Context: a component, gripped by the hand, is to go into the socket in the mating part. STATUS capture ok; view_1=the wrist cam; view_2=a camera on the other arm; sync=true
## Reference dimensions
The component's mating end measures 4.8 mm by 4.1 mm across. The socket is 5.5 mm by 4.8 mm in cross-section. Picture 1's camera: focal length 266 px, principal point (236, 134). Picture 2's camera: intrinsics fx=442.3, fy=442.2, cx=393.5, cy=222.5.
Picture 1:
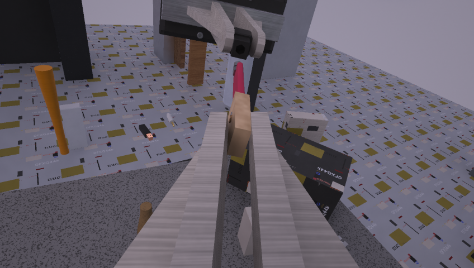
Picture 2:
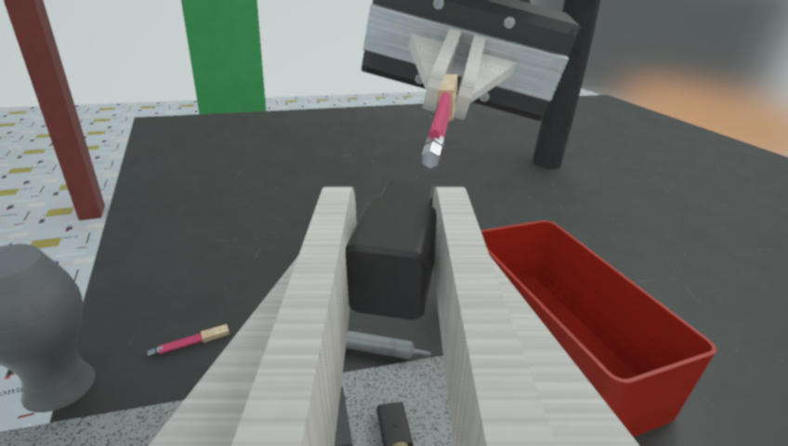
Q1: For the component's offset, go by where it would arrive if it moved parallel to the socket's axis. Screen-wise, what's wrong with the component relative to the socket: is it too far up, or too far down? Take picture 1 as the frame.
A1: It's too far down on the screen.
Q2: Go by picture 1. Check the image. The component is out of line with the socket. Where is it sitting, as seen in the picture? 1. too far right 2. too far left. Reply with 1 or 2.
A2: 2
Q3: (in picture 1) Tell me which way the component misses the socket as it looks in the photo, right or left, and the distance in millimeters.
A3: Left, 1 millimeter
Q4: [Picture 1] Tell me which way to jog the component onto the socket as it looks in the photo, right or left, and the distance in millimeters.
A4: Right, 1 millimeter
